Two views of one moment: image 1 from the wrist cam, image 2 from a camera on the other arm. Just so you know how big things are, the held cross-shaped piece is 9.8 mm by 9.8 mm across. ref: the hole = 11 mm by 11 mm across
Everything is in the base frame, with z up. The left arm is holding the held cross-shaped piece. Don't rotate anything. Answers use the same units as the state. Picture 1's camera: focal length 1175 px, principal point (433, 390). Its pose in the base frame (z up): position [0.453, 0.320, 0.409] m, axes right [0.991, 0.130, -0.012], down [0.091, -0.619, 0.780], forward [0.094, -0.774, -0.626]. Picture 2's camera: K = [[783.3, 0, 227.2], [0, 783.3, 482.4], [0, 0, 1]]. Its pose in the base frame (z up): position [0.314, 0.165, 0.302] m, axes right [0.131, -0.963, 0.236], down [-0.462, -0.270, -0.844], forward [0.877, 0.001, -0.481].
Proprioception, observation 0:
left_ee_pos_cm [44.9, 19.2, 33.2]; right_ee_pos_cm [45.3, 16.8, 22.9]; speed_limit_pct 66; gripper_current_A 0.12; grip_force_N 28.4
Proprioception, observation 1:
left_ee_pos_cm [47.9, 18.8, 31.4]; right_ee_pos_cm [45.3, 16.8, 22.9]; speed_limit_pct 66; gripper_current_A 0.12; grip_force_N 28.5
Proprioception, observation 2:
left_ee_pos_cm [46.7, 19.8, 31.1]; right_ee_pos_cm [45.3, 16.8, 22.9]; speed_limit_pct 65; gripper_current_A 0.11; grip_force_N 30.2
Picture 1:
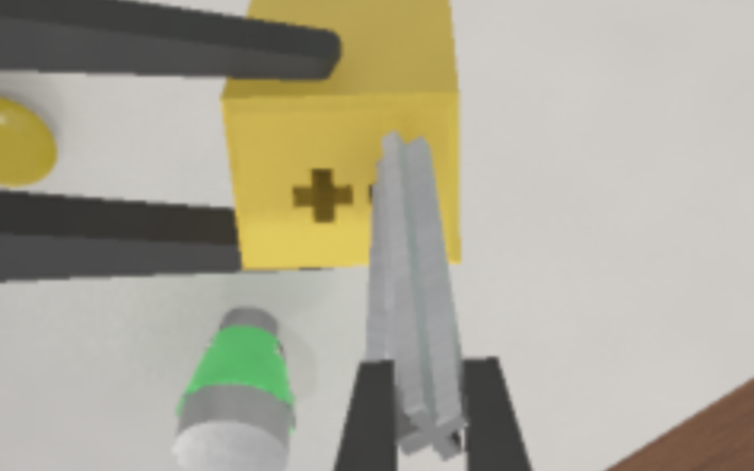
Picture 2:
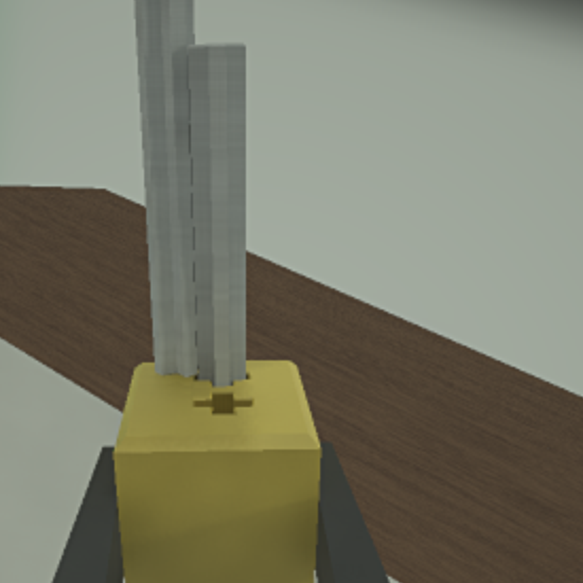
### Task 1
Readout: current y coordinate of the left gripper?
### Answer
19.8 cm
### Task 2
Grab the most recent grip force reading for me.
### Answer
30.2 N
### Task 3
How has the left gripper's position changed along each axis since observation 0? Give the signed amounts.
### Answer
[1.8, 0.6, -2.1]
